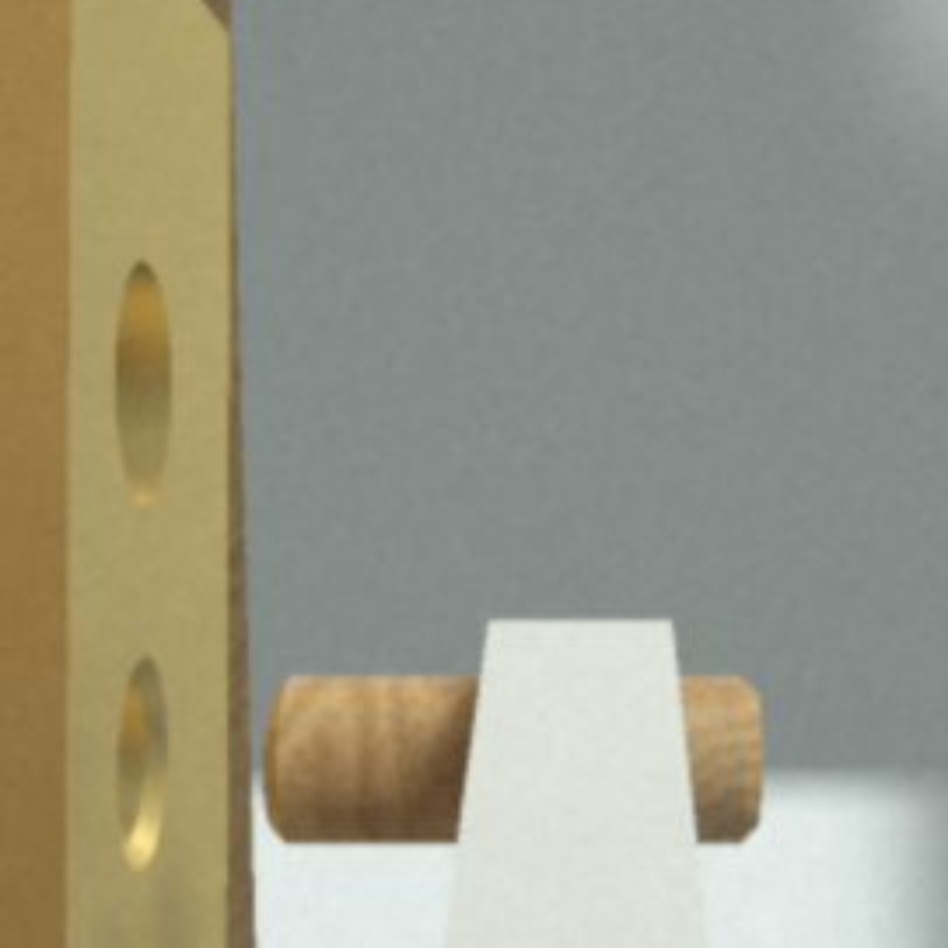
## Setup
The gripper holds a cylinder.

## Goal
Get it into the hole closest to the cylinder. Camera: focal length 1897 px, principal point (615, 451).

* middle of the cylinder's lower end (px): (274, 760)
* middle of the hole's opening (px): (143, 761)
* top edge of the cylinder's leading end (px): (275, 693)
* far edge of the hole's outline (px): (163, 761)
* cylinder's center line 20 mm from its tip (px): (545, 760)
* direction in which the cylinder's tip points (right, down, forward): [-1.00, 0.00, -0.01]
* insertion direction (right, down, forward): [-1.00, 0.00, -0.01]
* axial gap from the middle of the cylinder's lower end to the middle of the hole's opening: 9.6 mm
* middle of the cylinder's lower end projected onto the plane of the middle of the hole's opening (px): (143, 761)
